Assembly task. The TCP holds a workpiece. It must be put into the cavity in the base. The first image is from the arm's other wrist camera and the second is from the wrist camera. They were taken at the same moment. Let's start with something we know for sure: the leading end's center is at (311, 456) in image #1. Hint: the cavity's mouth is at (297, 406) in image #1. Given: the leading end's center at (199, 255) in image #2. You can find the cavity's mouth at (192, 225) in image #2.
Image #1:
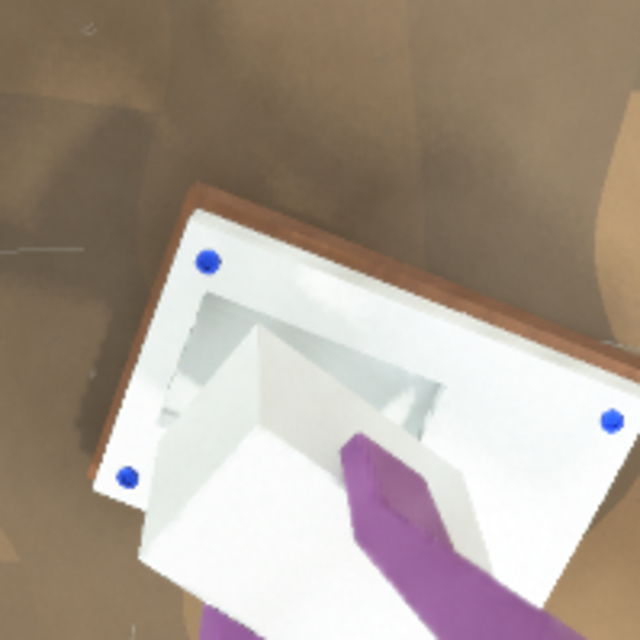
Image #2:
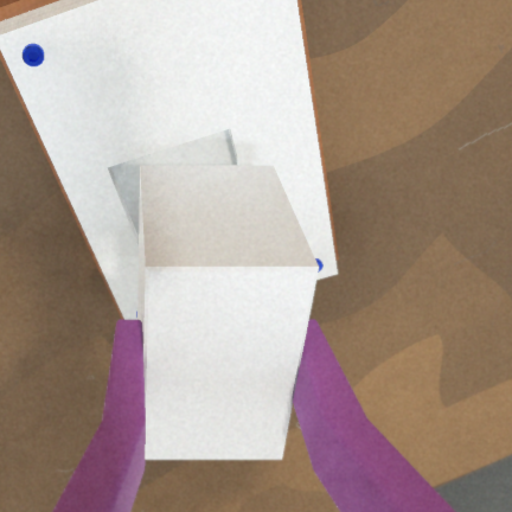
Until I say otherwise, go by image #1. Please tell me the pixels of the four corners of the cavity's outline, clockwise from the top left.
(204, 289), (447, 385), (385, 515), (154, 424)
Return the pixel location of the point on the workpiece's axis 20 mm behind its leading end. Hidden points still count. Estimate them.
(317, 518)
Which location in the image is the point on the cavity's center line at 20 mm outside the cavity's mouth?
(284, 458)
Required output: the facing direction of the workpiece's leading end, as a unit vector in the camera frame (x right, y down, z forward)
[-0.02, -0.31, 0.95]
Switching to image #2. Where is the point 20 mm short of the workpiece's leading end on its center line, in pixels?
(210, 313)
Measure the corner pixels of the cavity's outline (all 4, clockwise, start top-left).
(107, 167), (230, 128), (266, 274), (161, 304)
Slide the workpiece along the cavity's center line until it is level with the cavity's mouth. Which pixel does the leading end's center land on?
(187, 211)
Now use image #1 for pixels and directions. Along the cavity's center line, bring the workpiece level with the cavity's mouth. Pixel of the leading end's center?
(320, 414)
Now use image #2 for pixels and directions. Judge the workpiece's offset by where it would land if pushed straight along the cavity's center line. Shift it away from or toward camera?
Away
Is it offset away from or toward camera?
Toward
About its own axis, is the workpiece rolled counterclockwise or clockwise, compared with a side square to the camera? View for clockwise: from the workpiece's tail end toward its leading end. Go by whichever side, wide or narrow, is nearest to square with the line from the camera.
Clockwise
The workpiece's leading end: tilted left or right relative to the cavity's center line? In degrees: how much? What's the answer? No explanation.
3 deg right
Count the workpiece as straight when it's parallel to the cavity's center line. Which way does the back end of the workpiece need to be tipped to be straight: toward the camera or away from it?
The back end needs to be tipped away from the camera.
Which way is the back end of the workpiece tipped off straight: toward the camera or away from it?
The back end is tipped toward the camera.
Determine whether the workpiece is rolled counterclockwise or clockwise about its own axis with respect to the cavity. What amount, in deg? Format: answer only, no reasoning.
18 deg clockwise
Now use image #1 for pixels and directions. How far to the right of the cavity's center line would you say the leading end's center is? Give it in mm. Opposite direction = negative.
+4.3
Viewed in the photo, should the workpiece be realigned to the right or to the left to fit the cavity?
Left
